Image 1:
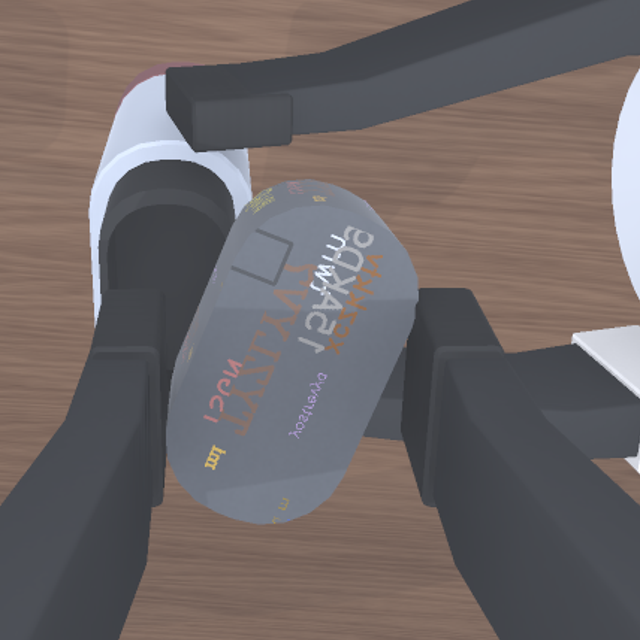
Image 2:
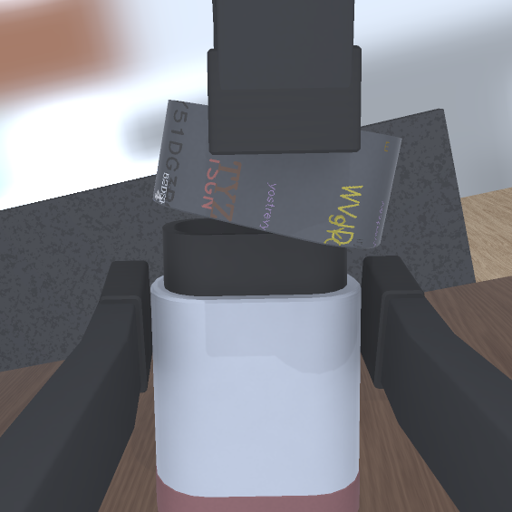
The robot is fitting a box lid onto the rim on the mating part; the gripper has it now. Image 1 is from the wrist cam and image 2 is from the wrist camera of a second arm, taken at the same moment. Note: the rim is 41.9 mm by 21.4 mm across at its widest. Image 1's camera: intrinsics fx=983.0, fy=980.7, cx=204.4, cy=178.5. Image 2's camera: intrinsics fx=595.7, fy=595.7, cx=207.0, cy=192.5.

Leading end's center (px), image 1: (280, 322)
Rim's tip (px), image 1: (168, 311)
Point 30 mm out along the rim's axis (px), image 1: (159, 421)
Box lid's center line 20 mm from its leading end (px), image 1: (290, 368)
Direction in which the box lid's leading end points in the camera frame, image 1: [0.01, -0.17, 0.99]
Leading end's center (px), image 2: (262, 219)
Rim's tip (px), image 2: (253, 224)
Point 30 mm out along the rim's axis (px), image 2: (252, 92)
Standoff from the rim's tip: 4.3 mm
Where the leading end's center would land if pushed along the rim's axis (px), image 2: (262, 240)
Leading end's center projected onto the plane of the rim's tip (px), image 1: (278, 308)
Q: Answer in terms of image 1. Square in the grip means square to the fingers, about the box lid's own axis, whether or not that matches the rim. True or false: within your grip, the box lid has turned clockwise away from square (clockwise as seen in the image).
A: True
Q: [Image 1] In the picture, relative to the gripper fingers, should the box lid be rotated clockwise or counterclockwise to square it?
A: It should be rotated counterclockwise.
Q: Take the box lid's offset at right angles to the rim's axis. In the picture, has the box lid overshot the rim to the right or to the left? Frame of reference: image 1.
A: It has overshot to the right.
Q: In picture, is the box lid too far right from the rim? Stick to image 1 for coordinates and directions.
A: Yes
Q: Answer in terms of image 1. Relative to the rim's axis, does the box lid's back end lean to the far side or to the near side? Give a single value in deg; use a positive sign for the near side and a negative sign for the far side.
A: 10.7
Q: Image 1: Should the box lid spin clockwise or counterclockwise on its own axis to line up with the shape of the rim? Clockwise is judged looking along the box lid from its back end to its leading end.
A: Counterclockwise
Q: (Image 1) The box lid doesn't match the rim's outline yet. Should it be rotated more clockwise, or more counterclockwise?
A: It should be rotated more counterclockwise.
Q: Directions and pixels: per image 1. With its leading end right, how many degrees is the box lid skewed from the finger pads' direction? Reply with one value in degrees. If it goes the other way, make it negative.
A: 0.0
